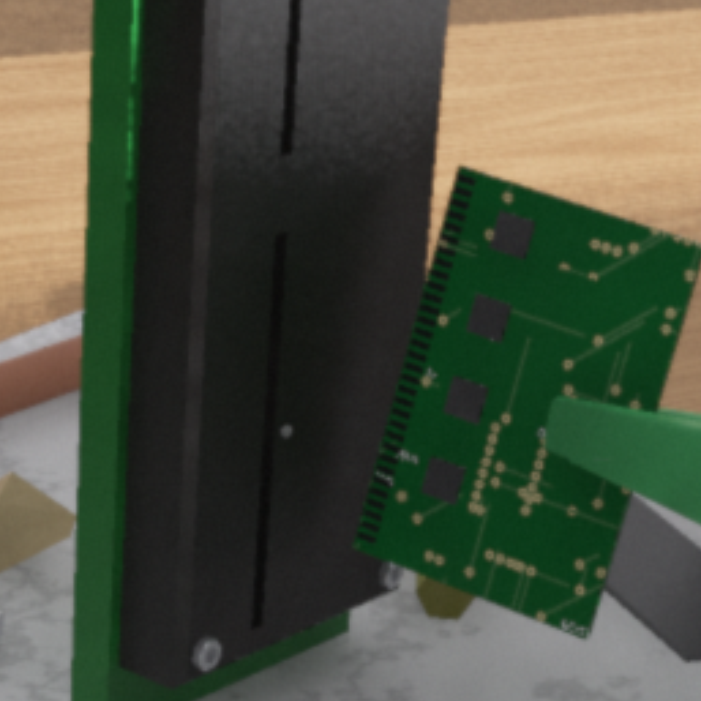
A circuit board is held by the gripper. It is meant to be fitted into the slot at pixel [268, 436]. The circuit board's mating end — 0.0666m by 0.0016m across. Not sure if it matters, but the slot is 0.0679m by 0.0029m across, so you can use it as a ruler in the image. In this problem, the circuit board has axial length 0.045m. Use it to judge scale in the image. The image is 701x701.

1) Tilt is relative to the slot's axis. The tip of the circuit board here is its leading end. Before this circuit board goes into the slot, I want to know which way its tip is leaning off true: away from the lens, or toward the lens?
Toward the lens
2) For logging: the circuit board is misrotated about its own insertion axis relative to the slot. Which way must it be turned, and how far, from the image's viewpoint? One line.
counterclockwise 14 degrees
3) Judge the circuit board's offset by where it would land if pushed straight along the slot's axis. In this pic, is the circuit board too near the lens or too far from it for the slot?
Too far
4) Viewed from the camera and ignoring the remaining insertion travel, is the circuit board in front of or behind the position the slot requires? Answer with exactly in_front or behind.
behind
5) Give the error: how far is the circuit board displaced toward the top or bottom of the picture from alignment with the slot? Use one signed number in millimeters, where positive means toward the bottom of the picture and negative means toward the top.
-19 mm
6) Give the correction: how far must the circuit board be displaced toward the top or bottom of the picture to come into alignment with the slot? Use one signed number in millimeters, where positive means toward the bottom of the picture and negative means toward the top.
+19 mm
